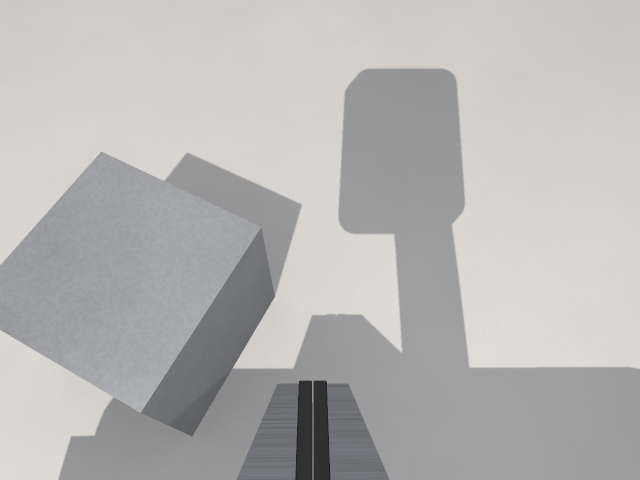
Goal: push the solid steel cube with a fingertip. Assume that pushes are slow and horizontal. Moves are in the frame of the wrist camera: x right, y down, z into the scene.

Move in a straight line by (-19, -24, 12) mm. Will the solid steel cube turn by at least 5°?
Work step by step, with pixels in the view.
The push goes from (312, 403) to (218, 265).
In the view, it goes mostly up.
The center of mass is at (149, 301). Projected to the push's height, it's at (136, 286).
The push's line passes right of the center of mass.
Pushing up, right of the center of mass, turns it counterclockwise.
Answer: Yes

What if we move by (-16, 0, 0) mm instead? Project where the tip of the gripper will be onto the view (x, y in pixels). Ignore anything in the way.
(223, 403)
